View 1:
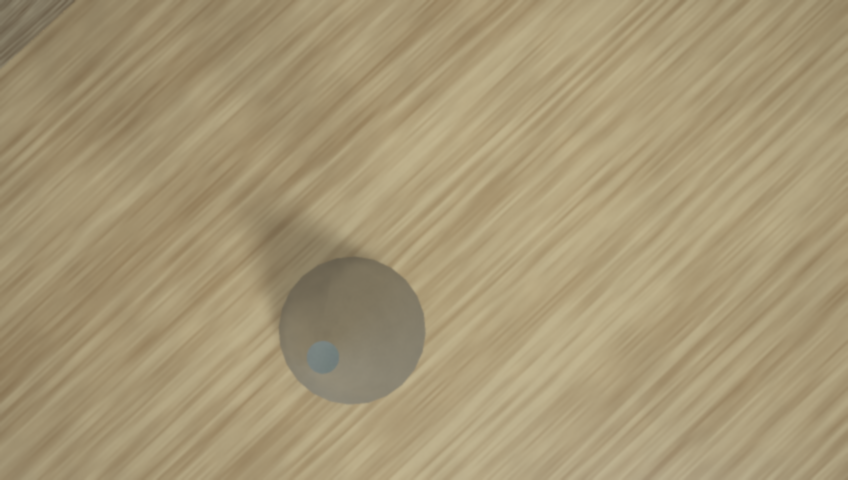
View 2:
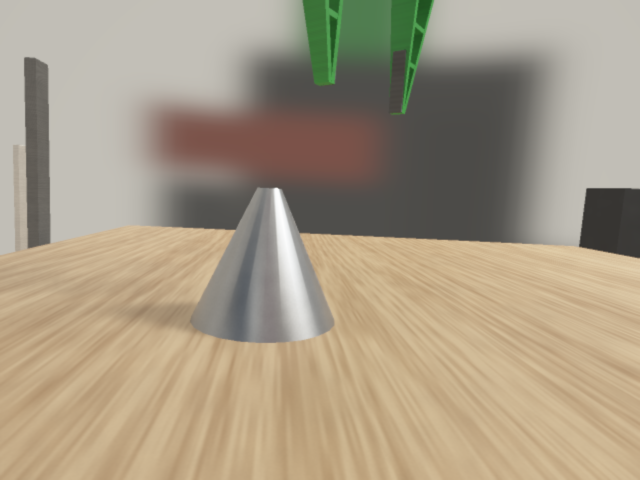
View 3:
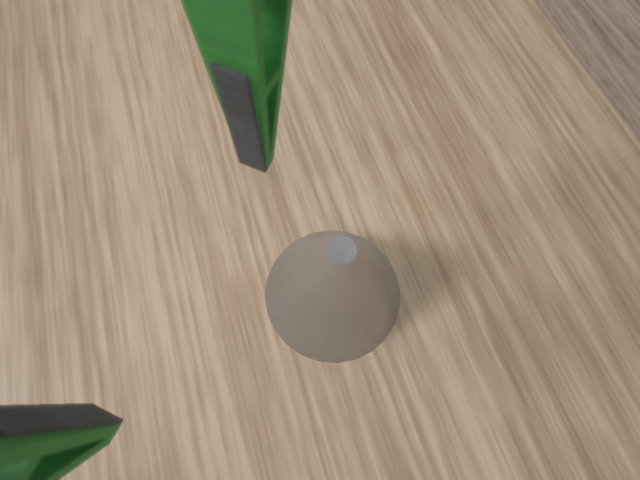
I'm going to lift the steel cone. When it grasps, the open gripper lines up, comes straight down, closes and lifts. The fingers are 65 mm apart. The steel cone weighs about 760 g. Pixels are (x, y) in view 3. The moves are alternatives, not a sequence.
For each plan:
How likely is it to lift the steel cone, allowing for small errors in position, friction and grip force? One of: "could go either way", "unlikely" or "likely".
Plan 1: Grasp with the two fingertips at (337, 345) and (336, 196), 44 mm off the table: could go either way
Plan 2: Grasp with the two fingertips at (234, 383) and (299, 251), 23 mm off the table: unlikely
